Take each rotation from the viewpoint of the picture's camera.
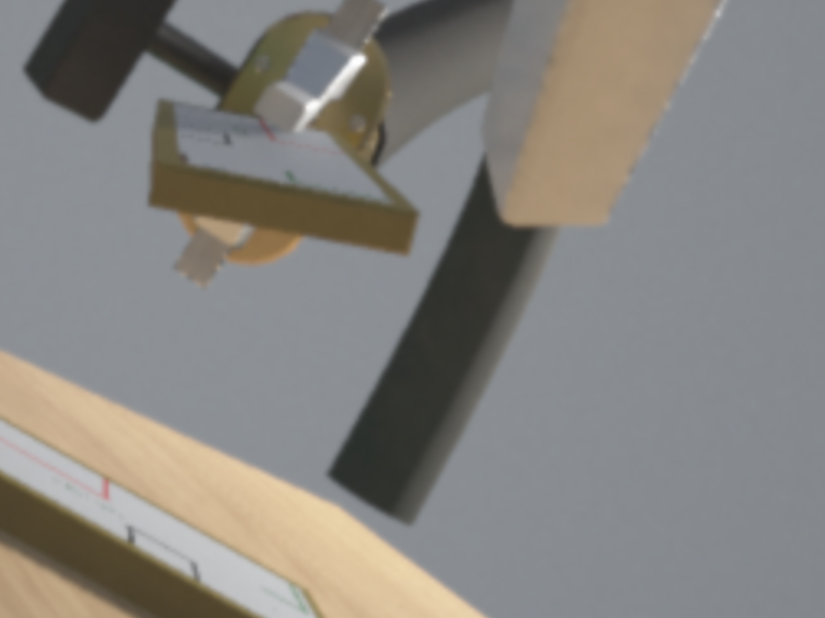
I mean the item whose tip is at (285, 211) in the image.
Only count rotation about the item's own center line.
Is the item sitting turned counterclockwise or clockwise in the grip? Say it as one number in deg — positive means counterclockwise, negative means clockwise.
20.2
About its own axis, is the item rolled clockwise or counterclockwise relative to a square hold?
counterclockwise
